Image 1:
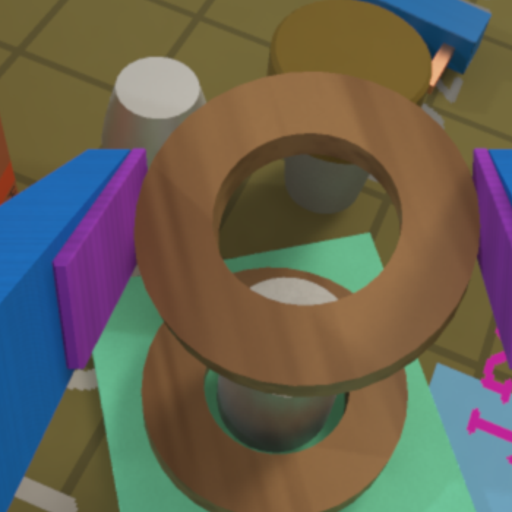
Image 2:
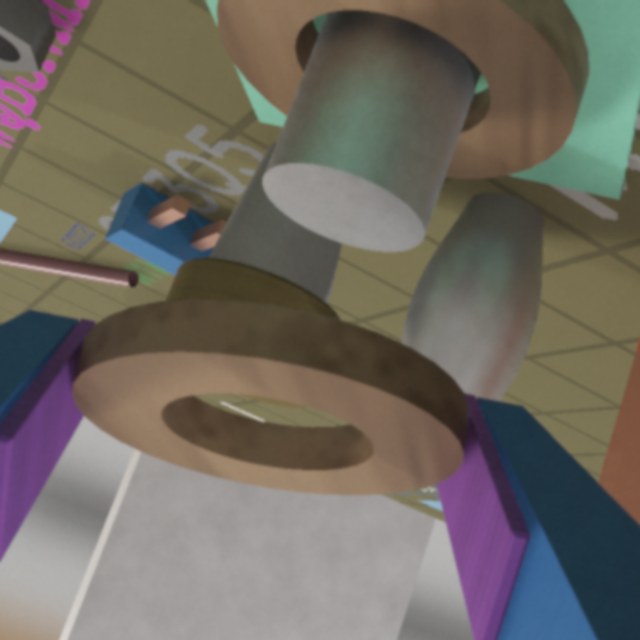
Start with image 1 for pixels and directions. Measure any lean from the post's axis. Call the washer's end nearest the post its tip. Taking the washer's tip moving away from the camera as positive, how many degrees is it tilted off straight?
10.3°
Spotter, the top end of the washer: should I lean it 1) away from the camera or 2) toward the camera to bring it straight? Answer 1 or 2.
1
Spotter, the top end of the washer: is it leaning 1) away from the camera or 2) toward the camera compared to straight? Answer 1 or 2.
2
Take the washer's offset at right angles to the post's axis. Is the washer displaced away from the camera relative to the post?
Yes
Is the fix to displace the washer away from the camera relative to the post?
No
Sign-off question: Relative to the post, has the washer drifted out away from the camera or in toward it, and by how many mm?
Out away from the camera, 5 mm
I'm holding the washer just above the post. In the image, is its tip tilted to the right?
Yes
